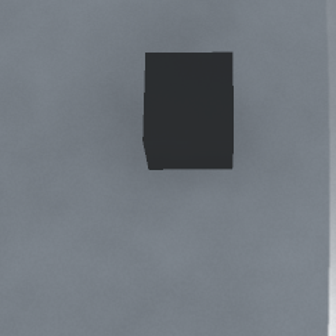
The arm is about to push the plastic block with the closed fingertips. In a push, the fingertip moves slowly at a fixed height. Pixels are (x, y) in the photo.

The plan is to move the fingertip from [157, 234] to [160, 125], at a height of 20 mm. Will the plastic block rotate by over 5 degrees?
Yes
